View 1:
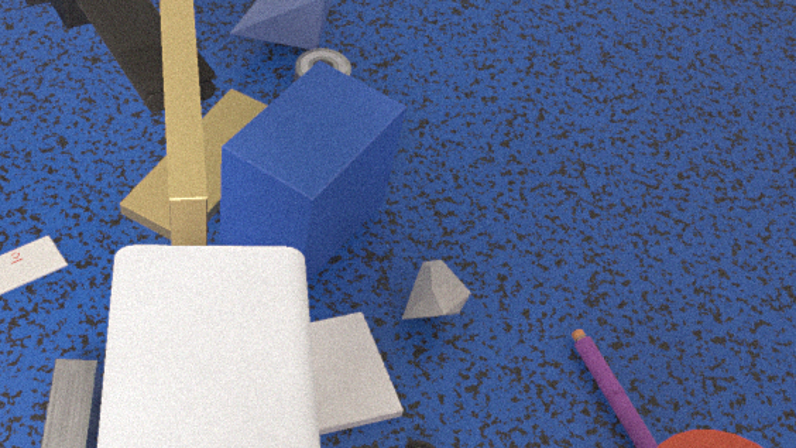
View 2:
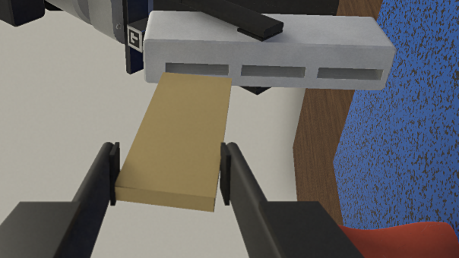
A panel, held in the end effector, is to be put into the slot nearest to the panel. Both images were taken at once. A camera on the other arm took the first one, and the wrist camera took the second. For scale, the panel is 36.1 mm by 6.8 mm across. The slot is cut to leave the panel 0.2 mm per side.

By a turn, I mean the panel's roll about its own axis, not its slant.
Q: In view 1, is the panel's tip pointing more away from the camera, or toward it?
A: toward
